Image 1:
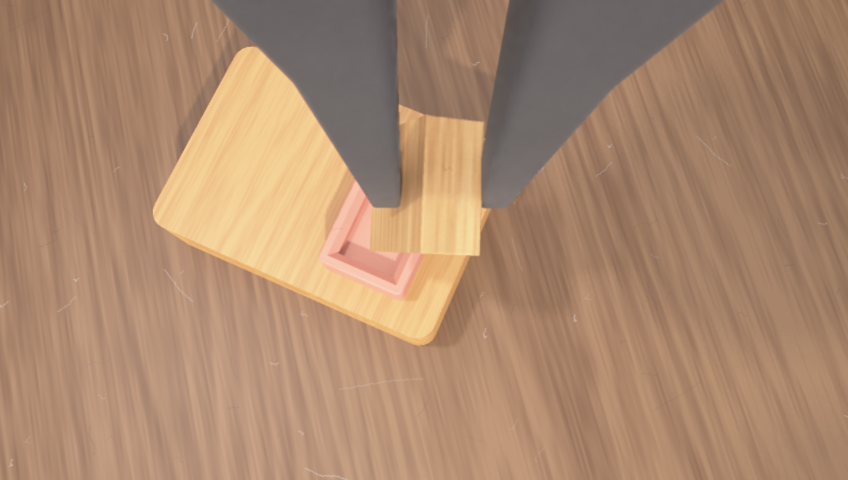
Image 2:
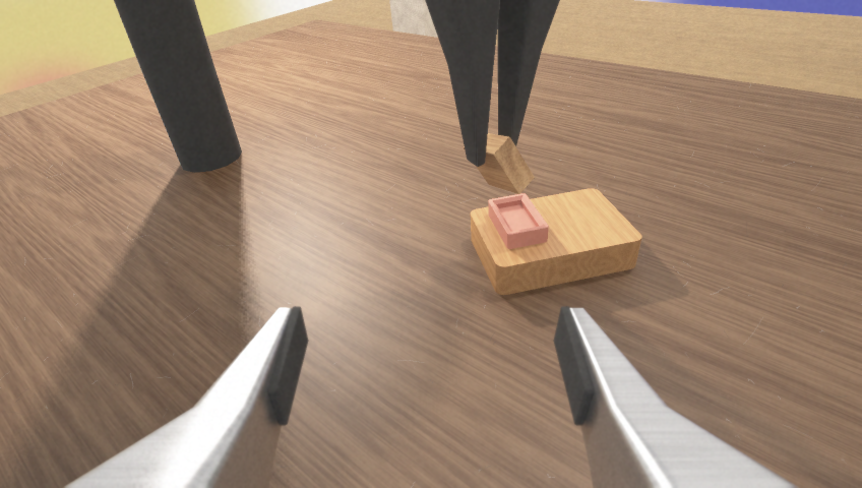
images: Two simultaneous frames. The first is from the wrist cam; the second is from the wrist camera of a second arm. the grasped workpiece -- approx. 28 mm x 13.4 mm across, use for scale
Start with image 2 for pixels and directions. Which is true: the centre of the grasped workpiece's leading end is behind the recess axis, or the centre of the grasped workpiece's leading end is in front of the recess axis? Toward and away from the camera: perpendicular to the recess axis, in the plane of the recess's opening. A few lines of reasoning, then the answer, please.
Image 2: bottom at [511, 181], recess at [517, 212]
Image 1: bottom at [397, 194], recess at [388, 212]
Let g be the gap along the axis, d the offset away from image 2's camera, and s the offset to the right in image 2
s ≈ -4.1 mm
In image 2 it looks 17.8 mm out along the axis: 0.83 g + 0.55 d = 17.8
In image 1 it looks 3.3 mm across the axis (right is positive): -0.87 d - 0.49 s = 3.3
Solving: g = 22.4 mm, d = -1.5 mm
=> in front

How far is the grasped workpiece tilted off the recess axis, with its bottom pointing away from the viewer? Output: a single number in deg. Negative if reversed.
10

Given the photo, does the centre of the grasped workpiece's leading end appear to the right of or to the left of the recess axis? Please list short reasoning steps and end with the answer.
Bottom at [511, 181], recess at [517, 212]
Gap along the axis ≈ 22.4 mm
Pushed straight in, it lands at [510, 213]
Its miss has a component of 6.9 px to the left
Scale that way ≈ 1.67 px/mm
Offset = 6.9 / 1.67 = 4.1 mm
=> left

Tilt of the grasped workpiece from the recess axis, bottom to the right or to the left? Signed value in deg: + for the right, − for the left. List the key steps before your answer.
Bottom at [511, 181]
20 mm back along its center line: [494, 156]
If it were straight, that would be at [511, 150]
The difference has a component of 16.6 px to the left
At about 1.81 px/mm, that's 16.6 / 1.81 = 9.2 mm
Its back end leans asin(9.2 / 20) = 27° that way, so its bottom points to the right
=> 27

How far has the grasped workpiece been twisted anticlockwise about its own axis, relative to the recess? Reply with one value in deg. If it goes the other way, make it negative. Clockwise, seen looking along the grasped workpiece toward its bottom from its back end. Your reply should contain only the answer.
24
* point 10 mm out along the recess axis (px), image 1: [385, 202]
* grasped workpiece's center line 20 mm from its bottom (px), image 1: [431, 189]
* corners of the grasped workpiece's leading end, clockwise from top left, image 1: [373, 134], [425, 140], [420, 253], [369, 251]
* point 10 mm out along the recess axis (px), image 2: [517, 198]
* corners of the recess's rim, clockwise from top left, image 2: [496, 201], [521, 197], [539, 223], [512, 229]
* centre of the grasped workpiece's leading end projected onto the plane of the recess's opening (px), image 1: [403, 218]
